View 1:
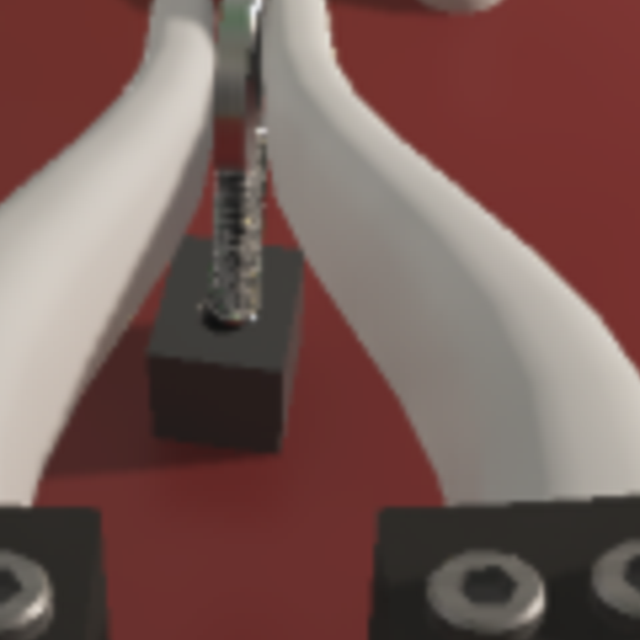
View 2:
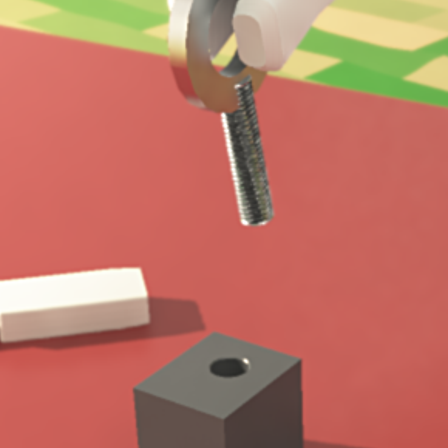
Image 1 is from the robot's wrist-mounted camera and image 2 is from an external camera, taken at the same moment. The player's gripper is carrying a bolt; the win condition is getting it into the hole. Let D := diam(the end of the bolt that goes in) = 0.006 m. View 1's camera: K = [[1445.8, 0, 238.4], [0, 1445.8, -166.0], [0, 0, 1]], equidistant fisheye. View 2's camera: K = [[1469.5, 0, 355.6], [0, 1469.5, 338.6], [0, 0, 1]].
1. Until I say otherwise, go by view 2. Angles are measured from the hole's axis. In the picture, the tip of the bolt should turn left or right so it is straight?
left

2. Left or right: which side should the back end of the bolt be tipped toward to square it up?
Right

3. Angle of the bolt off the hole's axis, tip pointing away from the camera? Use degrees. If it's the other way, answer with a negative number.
8

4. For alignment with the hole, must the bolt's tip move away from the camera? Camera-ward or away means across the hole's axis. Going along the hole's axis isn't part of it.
No
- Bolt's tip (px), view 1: (234, 308)
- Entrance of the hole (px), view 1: (222, 313)
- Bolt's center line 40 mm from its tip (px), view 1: (247, 24)
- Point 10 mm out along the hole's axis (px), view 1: (222, 267)
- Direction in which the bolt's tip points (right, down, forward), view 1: [-0.04, 0.93, 0.36]
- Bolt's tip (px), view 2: (257, 217)
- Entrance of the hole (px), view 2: (229, 366)
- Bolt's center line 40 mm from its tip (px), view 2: (221, 9)
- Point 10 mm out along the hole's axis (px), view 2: (226, 316)
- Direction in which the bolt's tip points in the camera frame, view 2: [0.11, 0.78, 0.61]
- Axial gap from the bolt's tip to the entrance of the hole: 21.2 mm
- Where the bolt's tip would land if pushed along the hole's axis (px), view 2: (261, 322)
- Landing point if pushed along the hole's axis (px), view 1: (234, 407)
